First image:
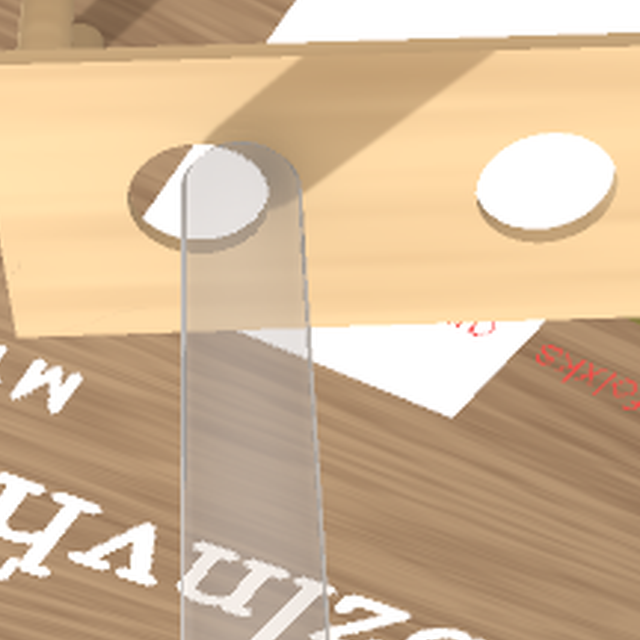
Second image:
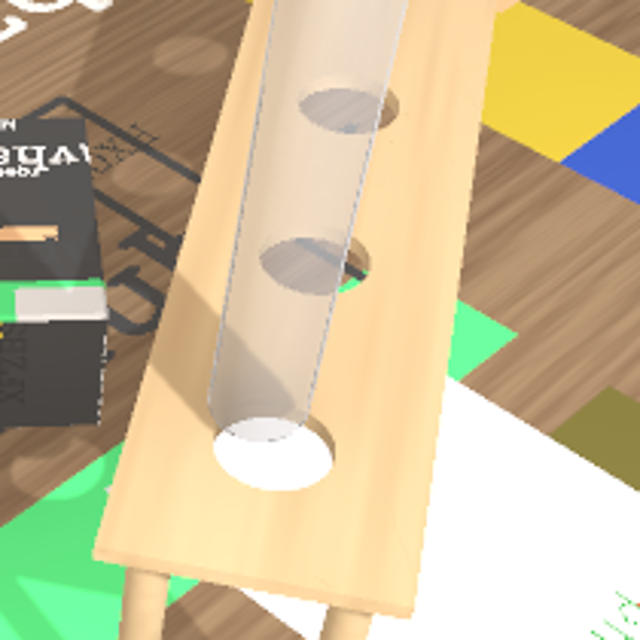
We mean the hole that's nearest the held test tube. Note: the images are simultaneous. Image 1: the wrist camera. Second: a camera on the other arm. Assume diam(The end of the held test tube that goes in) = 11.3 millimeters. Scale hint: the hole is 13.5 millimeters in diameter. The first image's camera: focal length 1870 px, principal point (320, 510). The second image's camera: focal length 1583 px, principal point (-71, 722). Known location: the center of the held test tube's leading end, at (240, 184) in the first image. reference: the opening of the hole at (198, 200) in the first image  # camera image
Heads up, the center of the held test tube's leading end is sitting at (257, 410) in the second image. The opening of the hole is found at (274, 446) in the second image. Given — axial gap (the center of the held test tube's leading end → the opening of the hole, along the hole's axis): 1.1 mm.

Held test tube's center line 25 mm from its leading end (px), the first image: (247, 376)
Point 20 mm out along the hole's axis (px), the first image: (199, 349)
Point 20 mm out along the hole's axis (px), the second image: (304, 302)
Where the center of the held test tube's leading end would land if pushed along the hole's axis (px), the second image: (255, 417)
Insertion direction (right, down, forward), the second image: [0.02, 0.58, 0.82]

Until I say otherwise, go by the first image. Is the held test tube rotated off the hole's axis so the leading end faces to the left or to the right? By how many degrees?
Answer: 0°

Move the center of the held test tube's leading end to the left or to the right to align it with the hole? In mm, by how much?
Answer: Left, 4 mm

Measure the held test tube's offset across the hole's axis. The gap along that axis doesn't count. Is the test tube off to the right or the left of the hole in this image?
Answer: The right
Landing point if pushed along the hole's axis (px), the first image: (240, 177)
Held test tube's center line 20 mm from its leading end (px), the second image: (286, 264)

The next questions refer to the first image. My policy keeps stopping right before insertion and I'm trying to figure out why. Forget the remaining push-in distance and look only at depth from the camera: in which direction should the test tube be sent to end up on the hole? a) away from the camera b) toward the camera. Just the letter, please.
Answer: a

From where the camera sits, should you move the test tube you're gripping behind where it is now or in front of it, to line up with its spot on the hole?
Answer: Behind
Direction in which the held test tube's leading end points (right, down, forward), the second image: [0.02, 0.58, 0.81]

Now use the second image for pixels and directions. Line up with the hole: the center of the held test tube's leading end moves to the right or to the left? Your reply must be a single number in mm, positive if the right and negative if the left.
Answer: 3

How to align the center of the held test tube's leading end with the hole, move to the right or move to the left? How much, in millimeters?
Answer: Right, 3 mm

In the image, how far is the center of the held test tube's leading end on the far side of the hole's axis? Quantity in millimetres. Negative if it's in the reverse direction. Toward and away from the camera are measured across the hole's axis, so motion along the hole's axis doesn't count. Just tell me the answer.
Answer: 4

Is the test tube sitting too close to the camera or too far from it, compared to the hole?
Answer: Too far

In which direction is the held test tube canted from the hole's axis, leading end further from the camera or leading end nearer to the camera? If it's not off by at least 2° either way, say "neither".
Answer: neither
